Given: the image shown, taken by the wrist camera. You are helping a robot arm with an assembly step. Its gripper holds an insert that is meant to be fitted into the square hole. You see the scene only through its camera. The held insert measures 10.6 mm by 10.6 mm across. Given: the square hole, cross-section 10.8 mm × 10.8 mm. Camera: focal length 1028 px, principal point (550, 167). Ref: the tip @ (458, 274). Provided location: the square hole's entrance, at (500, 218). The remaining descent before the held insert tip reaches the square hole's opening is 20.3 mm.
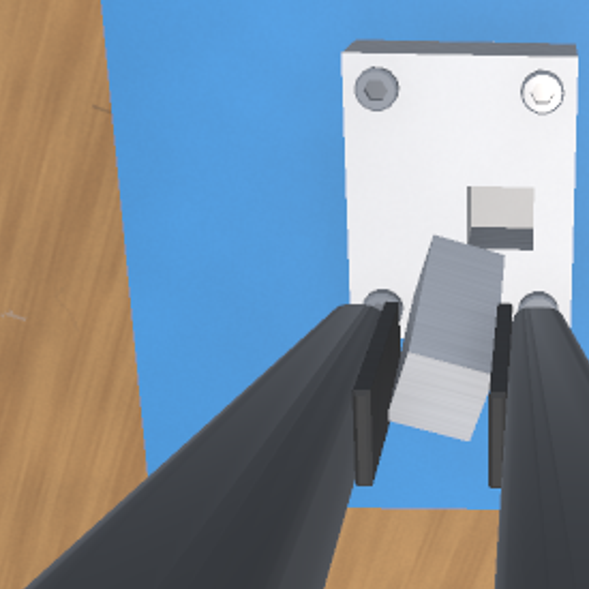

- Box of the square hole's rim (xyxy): [467, 186, 534, 250]
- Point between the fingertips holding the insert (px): (449, 342)
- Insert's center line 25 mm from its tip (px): (441, 383)
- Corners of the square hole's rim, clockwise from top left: (467, 186), (534, 187), (533, 250), (467, 249)
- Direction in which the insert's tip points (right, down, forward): [0.00, -0.44, 0.90]
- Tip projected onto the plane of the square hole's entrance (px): (468, 228)

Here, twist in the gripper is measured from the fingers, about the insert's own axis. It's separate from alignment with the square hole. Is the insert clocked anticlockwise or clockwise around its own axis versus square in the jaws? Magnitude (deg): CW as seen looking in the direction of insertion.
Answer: Clockwise, 17 degrees

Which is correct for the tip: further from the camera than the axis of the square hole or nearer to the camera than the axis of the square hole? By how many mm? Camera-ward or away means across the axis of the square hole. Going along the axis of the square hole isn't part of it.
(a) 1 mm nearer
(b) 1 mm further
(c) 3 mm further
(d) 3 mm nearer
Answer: c

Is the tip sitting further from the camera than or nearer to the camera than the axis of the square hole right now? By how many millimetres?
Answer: Further, 3 mm

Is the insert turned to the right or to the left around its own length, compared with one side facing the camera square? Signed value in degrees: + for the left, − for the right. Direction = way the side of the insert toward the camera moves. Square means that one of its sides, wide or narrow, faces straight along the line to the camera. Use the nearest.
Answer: -9

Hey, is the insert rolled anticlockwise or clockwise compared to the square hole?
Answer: Clockwise

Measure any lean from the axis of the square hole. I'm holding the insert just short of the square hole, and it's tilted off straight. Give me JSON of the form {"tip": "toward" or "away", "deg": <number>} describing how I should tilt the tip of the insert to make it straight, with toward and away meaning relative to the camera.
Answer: {"tip": "away", "deg": 10}

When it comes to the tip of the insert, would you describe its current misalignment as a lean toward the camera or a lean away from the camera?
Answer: Toward
